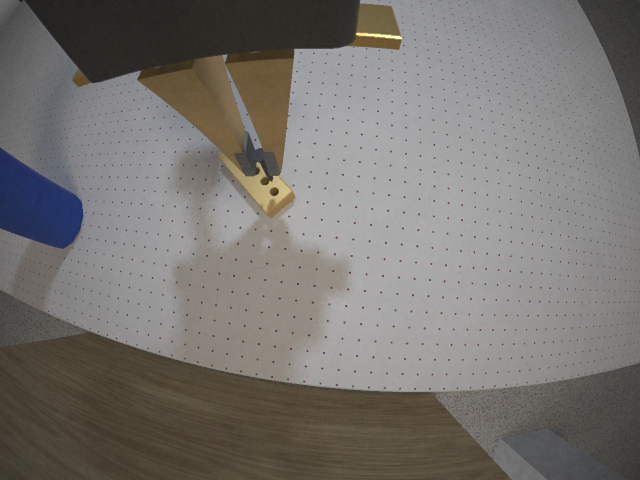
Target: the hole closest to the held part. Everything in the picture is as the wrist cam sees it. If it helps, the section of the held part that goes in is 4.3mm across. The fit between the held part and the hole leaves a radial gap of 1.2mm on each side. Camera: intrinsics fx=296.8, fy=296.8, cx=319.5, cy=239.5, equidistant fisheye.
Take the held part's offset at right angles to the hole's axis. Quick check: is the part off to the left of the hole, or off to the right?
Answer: It's off to the right.

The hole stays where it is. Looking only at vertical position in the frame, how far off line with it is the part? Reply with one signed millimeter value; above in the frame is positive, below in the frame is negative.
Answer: +2.1 mm

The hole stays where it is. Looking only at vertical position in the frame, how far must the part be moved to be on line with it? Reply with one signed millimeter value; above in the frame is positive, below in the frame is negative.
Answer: -2.1 mm

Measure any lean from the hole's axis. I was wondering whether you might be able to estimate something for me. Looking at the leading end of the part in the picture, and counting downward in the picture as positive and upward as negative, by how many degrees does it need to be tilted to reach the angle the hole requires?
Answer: -3°

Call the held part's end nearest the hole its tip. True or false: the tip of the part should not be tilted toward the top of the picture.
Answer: False
